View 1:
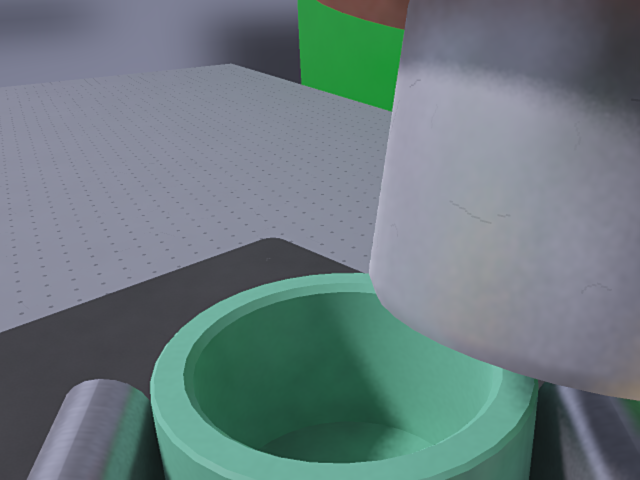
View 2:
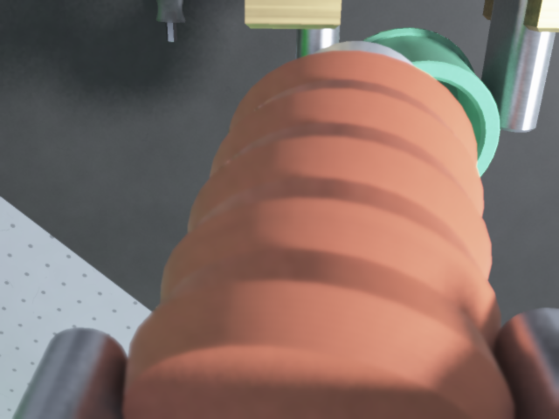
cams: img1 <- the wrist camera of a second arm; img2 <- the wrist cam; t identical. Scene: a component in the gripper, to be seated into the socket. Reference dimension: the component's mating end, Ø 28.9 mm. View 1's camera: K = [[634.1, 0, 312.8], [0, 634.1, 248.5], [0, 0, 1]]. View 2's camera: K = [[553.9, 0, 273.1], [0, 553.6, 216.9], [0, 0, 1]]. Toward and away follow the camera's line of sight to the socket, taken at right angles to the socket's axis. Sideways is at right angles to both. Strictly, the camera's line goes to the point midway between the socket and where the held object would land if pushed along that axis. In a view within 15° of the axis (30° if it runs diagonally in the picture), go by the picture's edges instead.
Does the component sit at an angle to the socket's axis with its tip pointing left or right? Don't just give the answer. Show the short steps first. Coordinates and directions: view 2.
Tip at (355, 106)
50 mm back along its center line: (326, 295)
If it were straight, that would be at (399, 252)
The difference has a component of 86.7 px left
At about 7.62 px/mm, that's 86.7 / 7.62 = 11.4 mm
Its tail end leans asin(11.4 / 50) = 13° that way, so its tip points right
Answer: right
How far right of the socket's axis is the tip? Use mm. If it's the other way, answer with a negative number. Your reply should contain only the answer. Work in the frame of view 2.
-8.9
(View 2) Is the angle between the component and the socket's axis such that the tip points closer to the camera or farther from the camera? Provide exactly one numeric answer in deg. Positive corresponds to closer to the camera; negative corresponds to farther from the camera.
4
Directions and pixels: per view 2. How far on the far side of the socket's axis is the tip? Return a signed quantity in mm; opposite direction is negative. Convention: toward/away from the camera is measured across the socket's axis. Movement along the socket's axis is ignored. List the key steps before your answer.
View 2: tip at (355, 106), socket at (416, 142)
View 1: tip at (558, 315), socket at (340, 352)
Let g be the gap along the axis, d the offset away from view 2's camera, and s the offset to the right in view 2
s ≈ -8.9 mm
In view 2 it looks -12.0 mm out along the axis: 0.47 g + 0.88 d + 0.06 s = -12.0
In view 1 it looks 2.2 mm out along the axis: 0.84 g + 0.49 d - 0.24 s = 2.2
Solving: g = 11.2 mm, d = -19.0 mm
Answer: -19.0
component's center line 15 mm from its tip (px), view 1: (604, 111)
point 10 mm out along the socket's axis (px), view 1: (337, 262)
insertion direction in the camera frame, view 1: [0.05, 0.92, 0.40]
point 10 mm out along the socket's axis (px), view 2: (425, 162)
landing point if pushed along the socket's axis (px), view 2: (350, 88)
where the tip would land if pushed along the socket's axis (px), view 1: (544, 432)
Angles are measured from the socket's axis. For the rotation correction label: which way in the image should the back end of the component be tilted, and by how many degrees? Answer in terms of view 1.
Left, 8°
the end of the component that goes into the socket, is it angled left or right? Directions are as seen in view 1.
left
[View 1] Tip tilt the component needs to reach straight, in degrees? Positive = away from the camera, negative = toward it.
+11°
